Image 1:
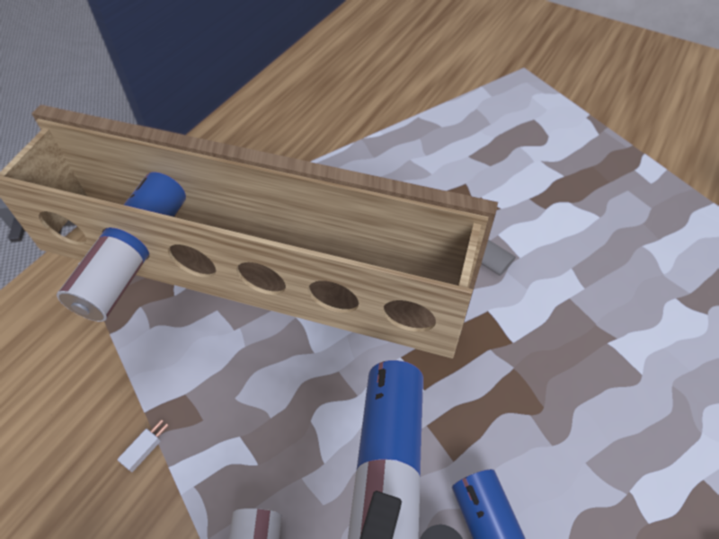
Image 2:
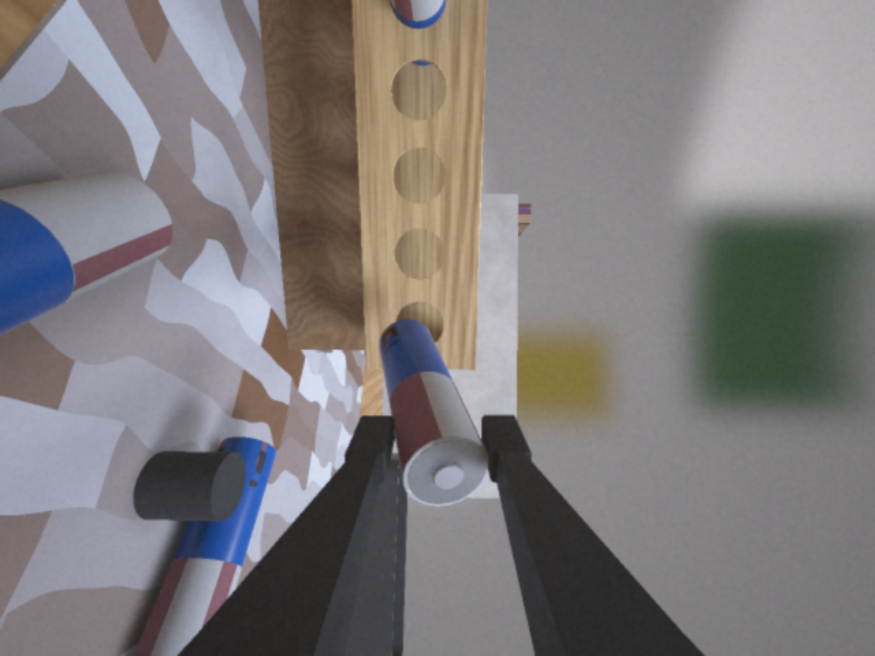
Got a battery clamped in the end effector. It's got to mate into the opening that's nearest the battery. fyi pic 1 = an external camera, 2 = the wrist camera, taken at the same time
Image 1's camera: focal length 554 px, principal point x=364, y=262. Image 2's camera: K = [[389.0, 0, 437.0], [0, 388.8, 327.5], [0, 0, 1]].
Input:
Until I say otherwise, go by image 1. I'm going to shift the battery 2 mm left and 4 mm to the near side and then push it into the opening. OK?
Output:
No. Swing the battery's tail end 9° left and 14° to the far side, pivoting on its tip. Then make that move, and guide it straight in.
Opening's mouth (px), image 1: x=408, y=316
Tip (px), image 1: x=395, y=377
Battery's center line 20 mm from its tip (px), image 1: x=392, y=422
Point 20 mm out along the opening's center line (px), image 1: x=396, y=359
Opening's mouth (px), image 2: x=419, y=325
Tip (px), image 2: x=405, y=343
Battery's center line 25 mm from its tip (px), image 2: x=416, y=375
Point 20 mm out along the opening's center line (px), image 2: x=416, y=336
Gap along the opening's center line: 25 mm
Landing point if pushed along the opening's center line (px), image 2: x=411, y=328
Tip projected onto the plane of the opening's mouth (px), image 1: x=411, y=322
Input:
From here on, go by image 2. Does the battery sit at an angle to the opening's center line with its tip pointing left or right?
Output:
Left
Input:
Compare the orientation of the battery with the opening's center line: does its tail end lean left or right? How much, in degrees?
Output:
13° right
